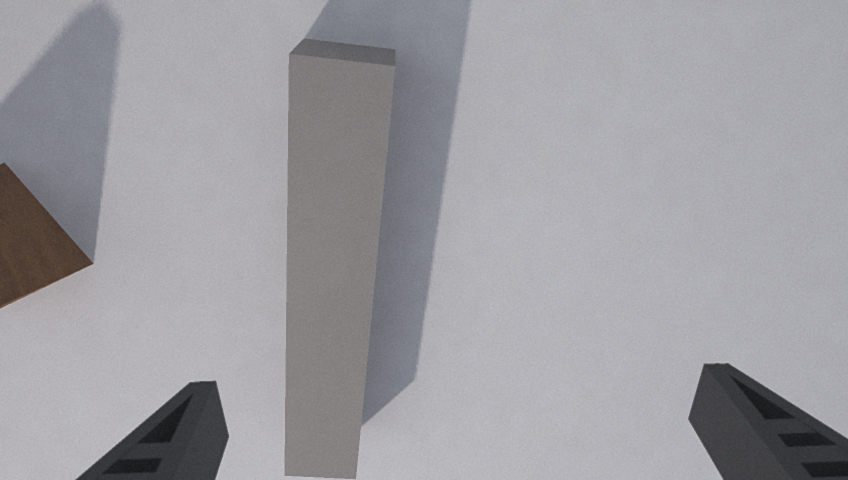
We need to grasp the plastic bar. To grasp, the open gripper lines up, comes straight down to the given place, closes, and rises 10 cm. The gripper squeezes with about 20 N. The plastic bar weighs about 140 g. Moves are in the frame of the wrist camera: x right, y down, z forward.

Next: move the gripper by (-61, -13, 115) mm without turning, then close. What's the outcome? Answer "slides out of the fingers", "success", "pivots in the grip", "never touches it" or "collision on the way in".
success
